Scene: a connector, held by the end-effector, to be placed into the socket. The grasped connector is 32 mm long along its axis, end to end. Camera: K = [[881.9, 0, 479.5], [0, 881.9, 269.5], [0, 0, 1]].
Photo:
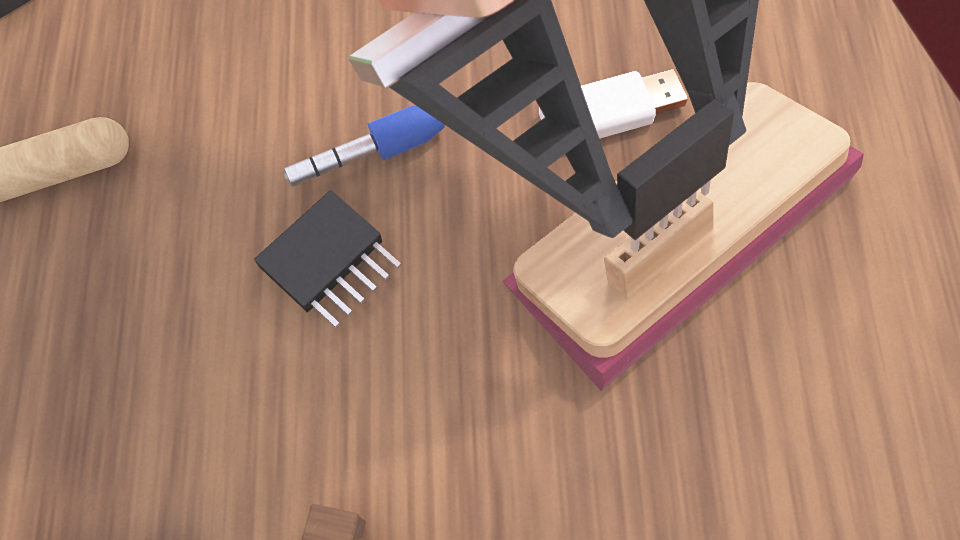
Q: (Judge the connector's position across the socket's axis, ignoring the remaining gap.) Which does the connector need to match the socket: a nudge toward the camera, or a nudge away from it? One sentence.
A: It needs a nudge away from the camera.
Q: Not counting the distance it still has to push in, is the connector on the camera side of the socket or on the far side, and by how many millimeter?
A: On the camera side, 3.7 mm.
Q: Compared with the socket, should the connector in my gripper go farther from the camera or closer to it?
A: It should go farther from the camera.
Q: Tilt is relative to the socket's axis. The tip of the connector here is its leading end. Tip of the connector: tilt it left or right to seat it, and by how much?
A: Right by 4°
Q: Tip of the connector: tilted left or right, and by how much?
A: Left by 4°
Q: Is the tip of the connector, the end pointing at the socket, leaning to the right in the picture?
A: No
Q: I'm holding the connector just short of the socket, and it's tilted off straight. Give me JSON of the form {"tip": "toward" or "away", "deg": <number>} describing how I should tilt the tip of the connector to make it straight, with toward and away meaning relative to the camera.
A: {"tip": "toward", "deg": 4}
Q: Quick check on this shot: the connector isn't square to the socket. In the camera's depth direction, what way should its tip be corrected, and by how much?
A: Toward the camera, 4°
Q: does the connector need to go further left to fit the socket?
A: yes
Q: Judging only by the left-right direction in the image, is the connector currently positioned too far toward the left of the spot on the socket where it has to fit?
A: No
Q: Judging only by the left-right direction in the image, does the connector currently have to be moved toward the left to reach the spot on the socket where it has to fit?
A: Yes
